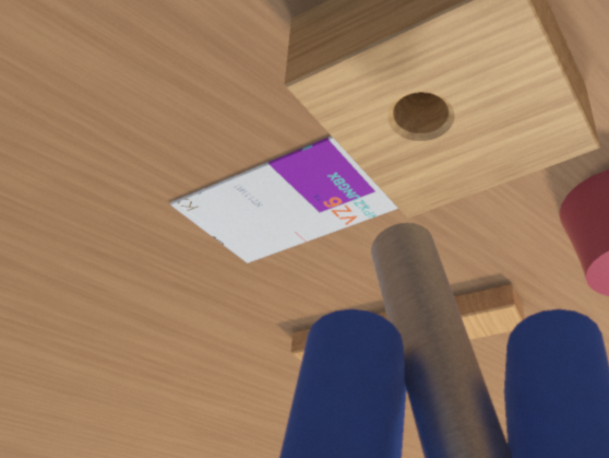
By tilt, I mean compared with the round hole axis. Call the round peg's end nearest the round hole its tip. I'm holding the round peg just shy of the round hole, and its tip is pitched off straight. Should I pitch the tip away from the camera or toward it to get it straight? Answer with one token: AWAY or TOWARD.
TOWARD

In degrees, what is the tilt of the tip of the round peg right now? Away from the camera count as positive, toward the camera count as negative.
+13°

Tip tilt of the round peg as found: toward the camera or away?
As found, the tip is tilted 13° away from the camera.

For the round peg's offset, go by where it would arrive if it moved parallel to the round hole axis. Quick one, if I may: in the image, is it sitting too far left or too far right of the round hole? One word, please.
left

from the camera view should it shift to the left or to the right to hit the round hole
to the right

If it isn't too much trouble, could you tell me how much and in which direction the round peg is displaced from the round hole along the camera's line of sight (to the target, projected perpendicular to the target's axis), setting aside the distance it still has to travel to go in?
0.6 mm toward the camera

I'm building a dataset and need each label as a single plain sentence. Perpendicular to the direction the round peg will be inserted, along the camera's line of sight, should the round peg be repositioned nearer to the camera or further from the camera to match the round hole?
It should be repositioned further from the camera.

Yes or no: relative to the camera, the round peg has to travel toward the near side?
No

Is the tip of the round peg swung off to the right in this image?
No.

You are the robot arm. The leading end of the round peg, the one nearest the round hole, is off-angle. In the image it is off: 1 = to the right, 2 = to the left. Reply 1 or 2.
2

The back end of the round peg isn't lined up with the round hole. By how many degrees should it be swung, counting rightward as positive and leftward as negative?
-11°
